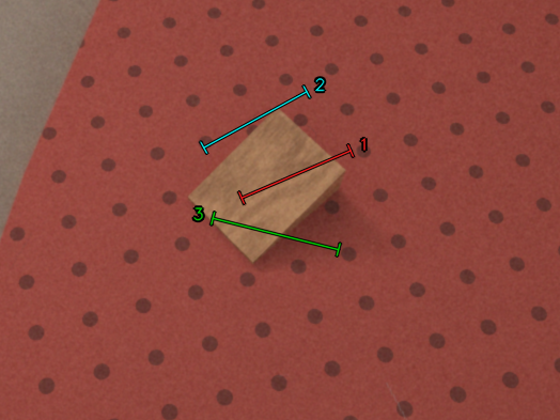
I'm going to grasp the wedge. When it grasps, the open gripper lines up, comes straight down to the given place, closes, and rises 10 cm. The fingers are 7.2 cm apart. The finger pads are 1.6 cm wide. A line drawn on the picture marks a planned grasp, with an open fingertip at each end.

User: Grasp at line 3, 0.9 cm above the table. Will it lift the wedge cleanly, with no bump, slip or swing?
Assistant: No
